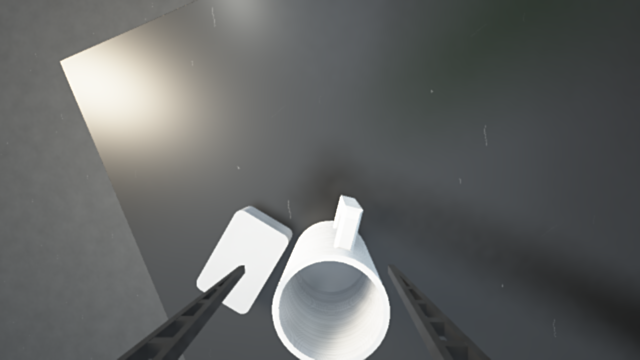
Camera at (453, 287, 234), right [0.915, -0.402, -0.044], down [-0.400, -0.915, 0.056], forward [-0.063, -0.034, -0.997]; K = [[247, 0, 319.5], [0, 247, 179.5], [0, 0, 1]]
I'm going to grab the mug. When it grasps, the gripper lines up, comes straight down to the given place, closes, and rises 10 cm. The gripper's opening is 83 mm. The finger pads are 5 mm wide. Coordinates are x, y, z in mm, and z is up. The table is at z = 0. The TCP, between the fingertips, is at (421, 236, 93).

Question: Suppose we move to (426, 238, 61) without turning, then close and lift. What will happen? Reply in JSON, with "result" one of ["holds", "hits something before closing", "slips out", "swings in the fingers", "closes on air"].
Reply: {"result": "holds"}

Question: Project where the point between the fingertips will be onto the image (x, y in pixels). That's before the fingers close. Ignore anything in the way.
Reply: (323, 244)

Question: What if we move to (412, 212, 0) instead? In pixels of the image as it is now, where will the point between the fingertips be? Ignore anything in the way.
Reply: (322, 254)

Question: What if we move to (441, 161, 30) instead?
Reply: (377, 309)
